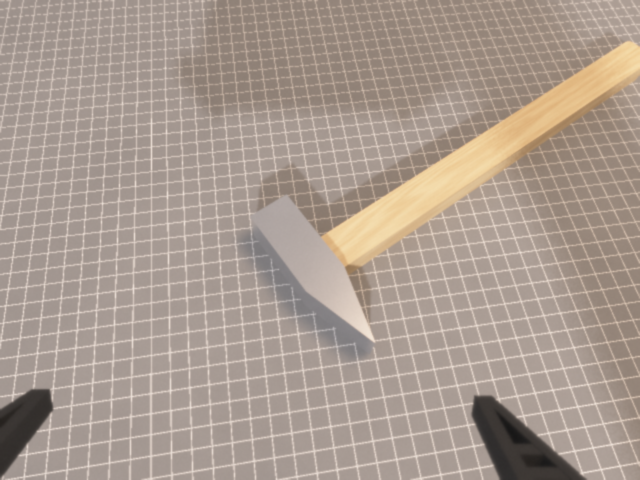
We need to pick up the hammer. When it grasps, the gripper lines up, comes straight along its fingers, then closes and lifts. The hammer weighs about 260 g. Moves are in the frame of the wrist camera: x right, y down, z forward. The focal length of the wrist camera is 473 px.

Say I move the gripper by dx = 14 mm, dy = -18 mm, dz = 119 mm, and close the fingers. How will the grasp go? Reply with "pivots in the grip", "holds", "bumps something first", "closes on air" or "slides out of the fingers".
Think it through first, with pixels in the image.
Open fingertips: (224, 275) and (420, 279)
Their height above the table: 9 mm
Way in: clear.
The fingers overlap it by 19 mm from their tips.
Width at the pads: 32 mm
Once gripped, the pads press on it about 5° from head-on.
Weight: about 260 g
Center of mass: (342, 243)
The pads can hold that.
Answer: holds
